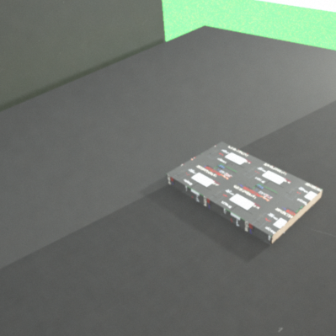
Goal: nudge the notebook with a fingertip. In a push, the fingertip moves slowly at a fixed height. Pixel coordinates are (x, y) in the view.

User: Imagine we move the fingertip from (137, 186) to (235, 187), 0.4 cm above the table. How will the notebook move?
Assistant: It slides, and turns clockwise by about 15° (seen from above).
